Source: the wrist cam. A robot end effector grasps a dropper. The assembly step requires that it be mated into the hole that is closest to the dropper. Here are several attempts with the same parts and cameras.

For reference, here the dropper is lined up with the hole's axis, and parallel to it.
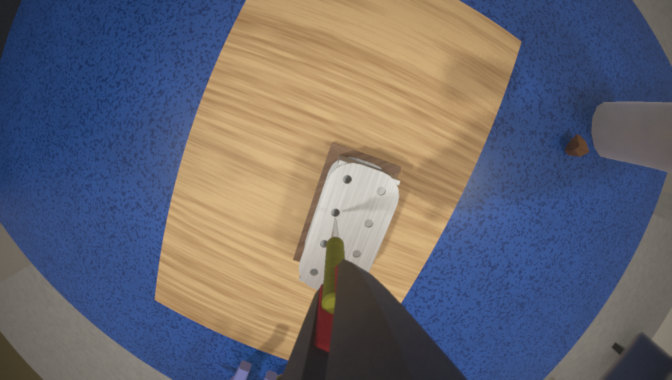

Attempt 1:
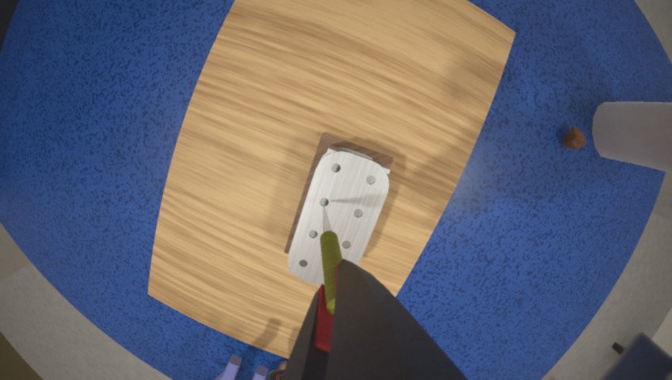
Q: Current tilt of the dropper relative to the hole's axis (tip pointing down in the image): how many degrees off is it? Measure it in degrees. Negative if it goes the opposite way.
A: -6
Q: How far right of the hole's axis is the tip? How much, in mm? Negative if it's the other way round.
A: 0.2
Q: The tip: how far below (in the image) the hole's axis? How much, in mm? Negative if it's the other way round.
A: 0.1
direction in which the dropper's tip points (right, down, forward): [-0.10, -0.30, 0.95]

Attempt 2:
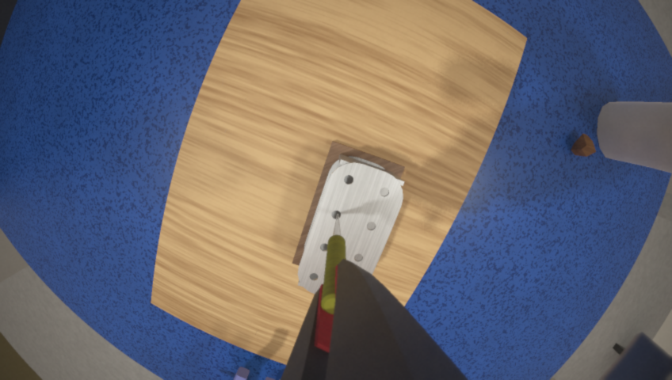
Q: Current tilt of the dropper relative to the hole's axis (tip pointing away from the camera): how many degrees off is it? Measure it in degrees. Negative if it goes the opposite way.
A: -2
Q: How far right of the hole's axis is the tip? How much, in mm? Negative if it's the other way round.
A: 1.0
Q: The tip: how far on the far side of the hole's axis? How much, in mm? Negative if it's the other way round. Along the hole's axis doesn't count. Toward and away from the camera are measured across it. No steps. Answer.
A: -0.9
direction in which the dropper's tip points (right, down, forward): [0.02, -0.24, 0.97]
